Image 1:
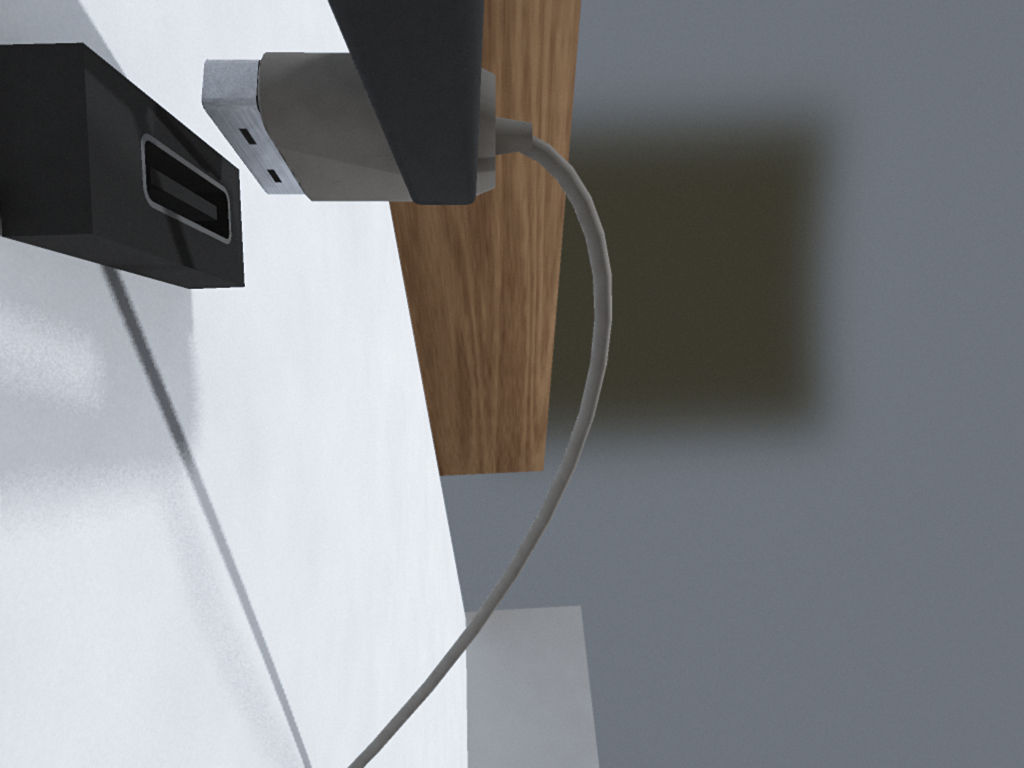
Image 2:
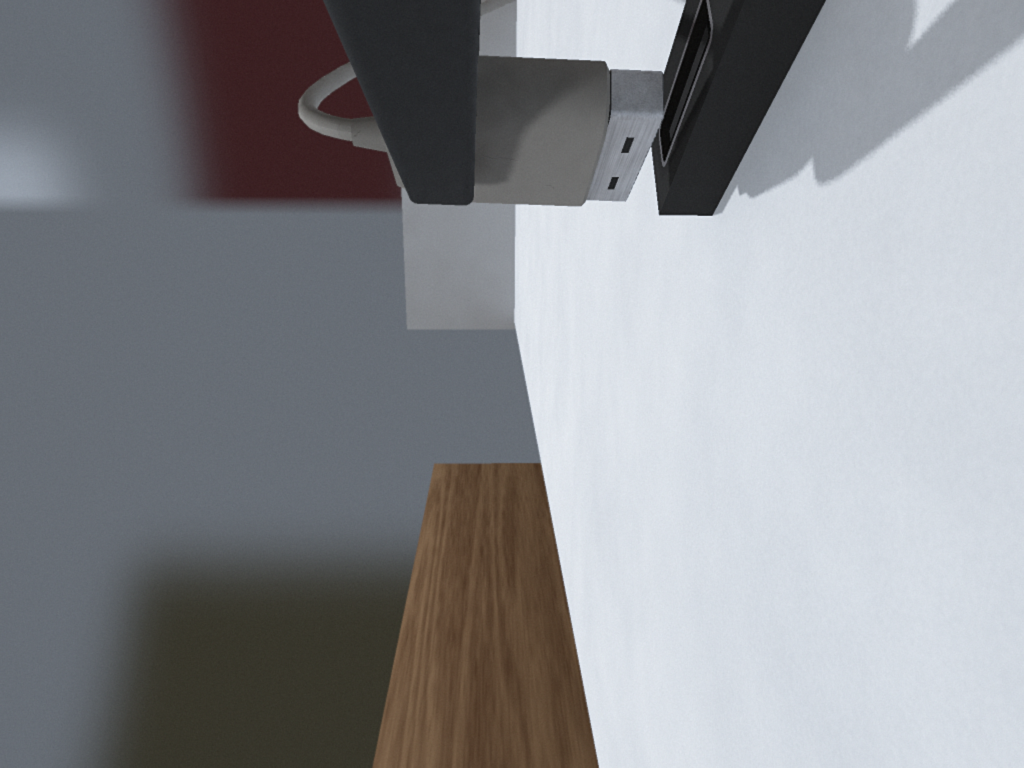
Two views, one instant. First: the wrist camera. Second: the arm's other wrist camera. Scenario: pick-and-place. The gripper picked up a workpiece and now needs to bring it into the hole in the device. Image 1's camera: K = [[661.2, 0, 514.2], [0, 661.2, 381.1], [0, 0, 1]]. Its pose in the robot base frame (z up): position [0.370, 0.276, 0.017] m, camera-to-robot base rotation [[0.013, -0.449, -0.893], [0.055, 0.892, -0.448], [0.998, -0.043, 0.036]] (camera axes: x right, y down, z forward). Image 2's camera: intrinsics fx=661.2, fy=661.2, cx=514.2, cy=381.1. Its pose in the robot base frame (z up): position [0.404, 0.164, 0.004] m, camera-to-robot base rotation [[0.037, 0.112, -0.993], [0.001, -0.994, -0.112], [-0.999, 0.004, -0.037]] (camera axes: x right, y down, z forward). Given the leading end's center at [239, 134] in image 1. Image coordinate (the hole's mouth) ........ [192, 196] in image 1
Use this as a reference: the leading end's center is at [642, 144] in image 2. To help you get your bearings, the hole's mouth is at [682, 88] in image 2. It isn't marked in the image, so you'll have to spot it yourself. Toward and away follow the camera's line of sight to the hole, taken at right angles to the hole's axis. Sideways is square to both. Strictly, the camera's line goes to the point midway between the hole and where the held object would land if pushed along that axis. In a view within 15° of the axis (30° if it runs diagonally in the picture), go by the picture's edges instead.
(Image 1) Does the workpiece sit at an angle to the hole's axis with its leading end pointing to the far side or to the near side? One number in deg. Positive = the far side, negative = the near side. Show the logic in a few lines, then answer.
If it were straight, the workpiece would be seen about 72° from end-on
It's seen about 71° from end-on
Its rear end leans 72 - 71 = 1° to the near side, so its leading end points to the far side
=> 1
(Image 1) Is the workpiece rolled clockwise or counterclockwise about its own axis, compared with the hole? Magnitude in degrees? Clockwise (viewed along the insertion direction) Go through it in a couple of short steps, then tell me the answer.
Across its leading end, its midline runs from [238, 157] to [241, 112]
Matched to the hole, that would run from [240, 159] to [239, 110]
So it's rolled about 11° clockwise
=> 11° clockwise
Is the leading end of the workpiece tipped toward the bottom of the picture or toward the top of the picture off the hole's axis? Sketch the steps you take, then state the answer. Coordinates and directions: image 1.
Leading end at [239, 134]
30 mm back along its center line: [426, 135]
If it were straight, that would be at [426, 129]
The difference has a component of 6.5 px toward the bottom of the picture
At about 6.56 px/mm, that's 6.5 / 6.56 = 1.0 mm
Its rear end leans asin(1.0 / 30) = 2° that way, so its leading end points toward the top of the picture
=> up
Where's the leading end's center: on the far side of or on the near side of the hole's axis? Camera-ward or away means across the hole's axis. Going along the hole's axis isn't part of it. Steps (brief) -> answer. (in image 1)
Image 1: leading end at [239, 134], hole at [192, 196]
Image 2: leading end at [642, 144], hole at [682, 88]
Let g be the gap along the axis, d the offset away from image 1's camera, and s the offset downward in image 1
s ≈ -9.0 mm
In image 1 it looks 8.4 mm out along the axis: 0.92 g + 0.38 d + 0.02 s = 8.4
In image 2 it looks 8.5 mm across the axis (down is positive): 0.89 d - 0.45 s = 8.5
Solving: g = 7.3 mm, d = 5.0 mm
=> far side
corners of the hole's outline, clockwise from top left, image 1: [143, 136], [227, 194], [229, 240], [146, 198]
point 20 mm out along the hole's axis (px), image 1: [319, 191]
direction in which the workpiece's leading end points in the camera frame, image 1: [-1.00, 0.01, -0.03]
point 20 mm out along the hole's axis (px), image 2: [563, 86]
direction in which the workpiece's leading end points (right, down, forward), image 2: [1.00, 0.03, 0.03]
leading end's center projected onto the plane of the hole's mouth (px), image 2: [685, 144]
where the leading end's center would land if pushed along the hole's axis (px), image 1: [194, 136]
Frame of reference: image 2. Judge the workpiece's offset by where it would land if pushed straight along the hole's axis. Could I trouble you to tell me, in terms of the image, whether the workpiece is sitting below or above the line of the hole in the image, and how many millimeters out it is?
Below, 8.7 mm
